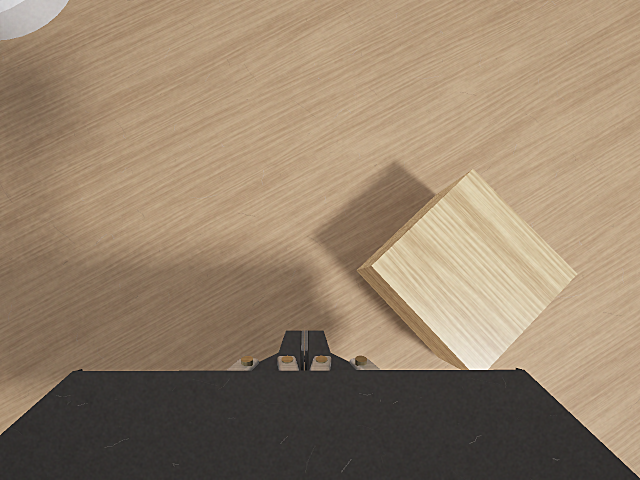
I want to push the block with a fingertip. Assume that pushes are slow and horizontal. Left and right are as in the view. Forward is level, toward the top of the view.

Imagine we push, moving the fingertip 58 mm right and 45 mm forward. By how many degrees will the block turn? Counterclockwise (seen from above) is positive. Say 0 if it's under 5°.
-17

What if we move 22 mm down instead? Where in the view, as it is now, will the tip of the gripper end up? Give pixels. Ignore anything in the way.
(304, 339)

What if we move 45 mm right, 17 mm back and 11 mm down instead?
(394, 377)

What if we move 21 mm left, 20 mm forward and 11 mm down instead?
(262, 302)

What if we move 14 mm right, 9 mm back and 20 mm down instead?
(332, 358)

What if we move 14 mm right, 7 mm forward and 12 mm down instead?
(331, 328)

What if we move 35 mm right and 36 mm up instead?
(398, 362)
